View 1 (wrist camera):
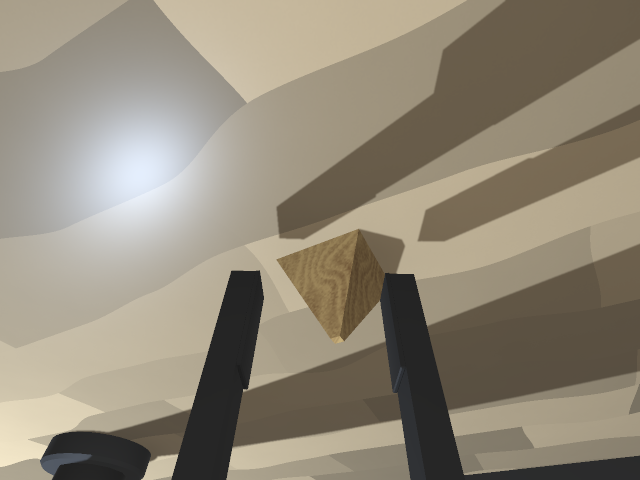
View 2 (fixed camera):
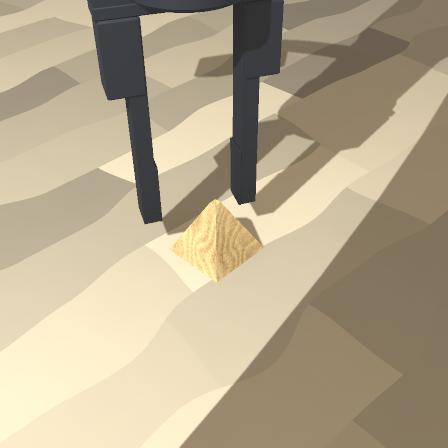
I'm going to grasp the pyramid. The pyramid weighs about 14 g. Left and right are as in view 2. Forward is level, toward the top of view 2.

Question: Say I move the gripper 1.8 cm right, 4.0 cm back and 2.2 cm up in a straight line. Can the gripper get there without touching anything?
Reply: Yes
